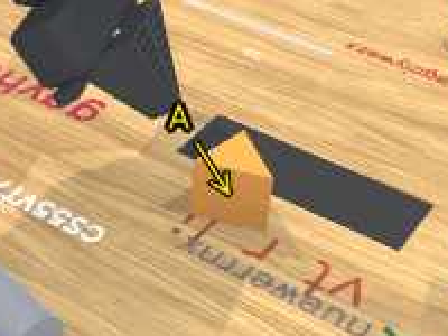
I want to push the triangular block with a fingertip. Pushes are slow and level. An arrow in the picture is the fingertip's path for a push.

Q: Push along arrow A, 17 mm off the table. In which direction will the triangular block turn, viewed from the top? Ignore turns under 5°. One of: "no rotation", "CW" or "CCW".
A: CCW

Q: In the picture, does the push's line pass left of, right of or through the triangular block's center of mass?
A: Left of it

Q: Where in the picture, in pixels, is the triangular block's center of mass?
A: (234, 182)

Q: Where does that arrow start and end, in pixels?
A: From (196, 143) to (228, 193)
